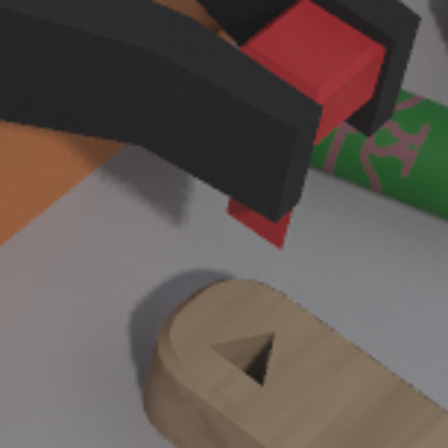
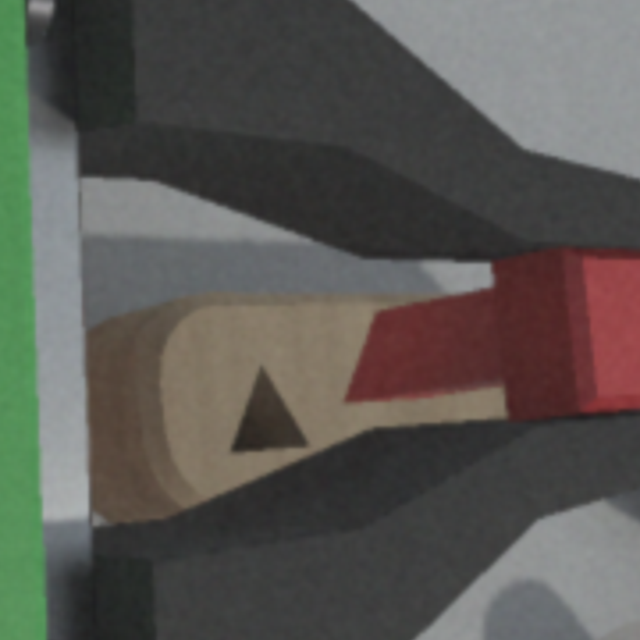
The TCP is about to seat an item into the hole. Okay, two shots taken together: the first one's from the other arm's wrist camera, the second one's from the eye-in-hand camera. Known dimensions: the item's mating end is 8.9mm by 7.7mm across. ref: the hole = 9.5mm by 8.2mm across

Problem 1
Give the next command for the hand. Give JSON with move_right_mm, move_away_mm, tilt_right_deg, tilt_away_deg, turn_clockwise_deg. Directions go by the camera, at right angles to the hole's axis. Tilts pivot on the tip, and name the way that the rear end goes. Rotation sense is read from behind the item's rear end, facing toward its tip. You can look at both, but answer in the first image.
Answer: {"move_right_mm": 2.9, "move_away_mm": -3.5, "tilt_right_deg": 2, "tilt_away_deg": 1, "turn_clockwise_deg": 0}
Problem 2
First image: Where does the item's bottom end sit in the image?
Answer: (267, 220)
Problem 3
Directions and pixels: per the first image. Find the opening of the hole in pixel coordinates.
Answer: (248, 354)
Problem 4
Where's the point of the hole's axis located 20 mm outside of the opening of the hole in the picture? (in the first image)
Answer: (281, 252)
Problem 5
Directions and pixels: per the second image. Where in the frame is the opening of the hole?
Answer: (267, 421)
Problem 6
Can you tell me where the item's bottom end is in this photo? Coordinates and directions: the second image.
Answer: (381, 371)
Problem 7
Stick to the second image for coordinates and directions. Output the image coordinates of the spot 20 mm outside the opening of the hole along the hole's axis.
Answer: (412, 392)
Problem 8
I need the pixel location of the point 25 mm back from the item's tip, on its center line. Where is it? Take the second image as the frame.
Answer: (597, 333)
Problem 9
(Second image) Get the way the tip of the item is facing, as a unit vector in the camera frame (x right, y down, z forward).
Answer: [-0.77, 0.13, 0.62]
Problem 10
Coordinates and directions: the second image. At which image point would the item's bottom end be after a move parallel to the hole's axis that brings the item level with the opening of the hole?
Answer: (228, 403)
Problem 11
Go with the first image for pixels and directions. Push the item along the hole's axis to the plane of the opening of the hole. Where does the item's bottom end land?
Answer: (233, 329)
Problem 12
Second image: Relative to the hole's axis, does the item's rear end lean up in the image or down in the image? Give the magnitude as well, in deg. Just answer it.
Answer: down, 1°
